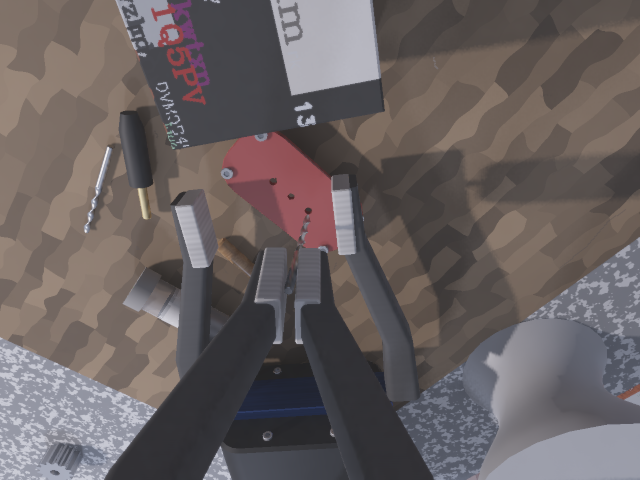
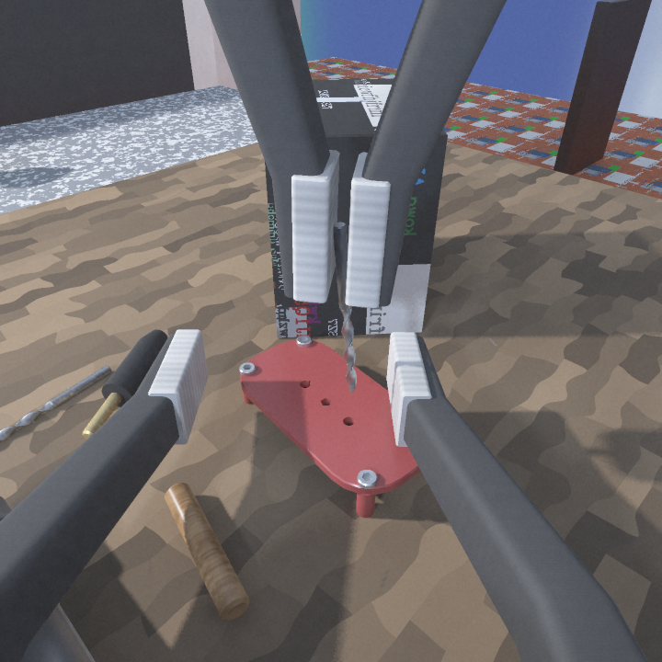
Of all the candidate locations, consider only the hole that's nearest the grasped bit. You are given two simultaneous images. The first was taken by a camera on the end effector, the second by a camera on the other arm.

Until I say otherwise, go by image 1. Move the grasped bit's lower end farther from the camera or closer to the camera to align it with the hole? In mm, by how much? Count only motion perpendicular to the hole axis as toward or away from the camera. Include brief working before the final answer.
Image 1: leading end at (308, 217), hole at (308, 210)
Image 2: leading end at (351, 388), hole at (348, 421)
Let g be the gap along the axis, d the offset away from image 1's camera, and s the offset to the right in image 1
s ≈ 0.1 mm
In image 1 it looks 2.9 mm out along the axis: 0.47 g + 0.88 d = 2.9
In image 2 it looks 9.1 mm out along the axis: 0.69 g - 0.71 d - 0.12 s = 9.1
Solving: g = 10.7 mm, d = -2.4 mm
Answer: Farther, 2.4 mm
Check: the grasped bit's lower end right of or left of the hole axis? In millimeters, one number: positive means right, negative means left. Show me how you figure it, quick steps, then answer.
Leading end at (308, 217), hole at (308, 210)
Gap along the axis ≈ 10.7 mm
Pushed straight in, it lands at (309, 206)
Its miss has a component of 0.3 px right
Scale that way ≈ 2.22 px/mm
Offset = 0.3 / 2.22 = 0.1 mm
Answer: +0.1
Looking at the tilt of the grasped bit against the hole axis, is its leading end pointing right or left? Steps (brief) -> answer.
Leading end at (308, 217)
50 mm back along its center line: (288, 290)
If it were straight, that would be at (300, 290)
The difference has a component of 12.3 px left
At about 2.99 px/mm, that's 12.3 / 2.99 = 4.1 mm
Its rear end leans asin(4.1 / 50) = 5° that way, so its leading end points right
Answer: Right
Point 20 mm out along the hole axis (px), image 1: (306, 233)
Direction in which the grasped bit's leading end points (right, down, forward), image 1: [0.11, -0.54, 0.83]
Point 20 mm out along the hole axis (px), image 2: (350, 369)
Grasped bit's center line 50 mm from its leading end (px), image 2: (339, 226)
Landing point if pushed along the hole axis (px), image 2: (350, 415)
